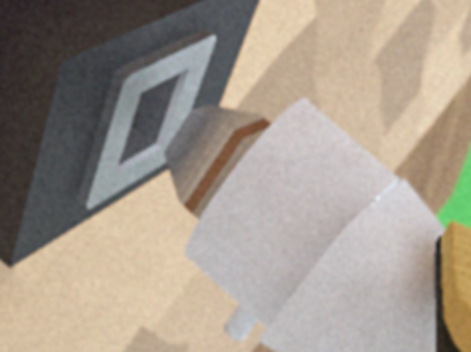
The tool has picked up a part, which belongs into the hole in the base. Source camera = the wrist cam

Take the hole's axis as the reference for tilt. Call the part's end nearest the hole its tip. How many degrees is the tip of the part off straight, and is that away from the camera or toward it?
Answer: 4°, toward the camera

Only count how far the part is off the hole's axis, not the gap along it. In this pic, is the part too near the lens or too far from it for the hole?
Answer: Too near

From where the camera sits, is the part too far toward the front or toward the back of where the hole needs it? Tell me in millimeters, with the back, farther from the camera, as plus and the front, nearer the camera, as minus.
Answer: -3.8 mm

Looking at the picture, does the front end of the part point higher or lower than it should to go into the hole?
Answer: higher

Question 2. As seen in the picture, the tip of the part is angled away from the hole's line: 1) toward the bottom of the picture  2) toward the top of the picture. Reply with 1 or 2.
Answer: 2

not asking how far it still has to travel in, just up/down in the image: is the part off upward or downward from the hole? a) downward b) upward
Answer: b

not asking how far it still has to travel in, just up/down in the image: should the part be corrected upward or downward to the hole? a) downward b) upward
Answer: a

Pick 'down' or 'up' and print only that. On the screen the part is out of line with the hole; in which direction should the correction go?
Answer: down
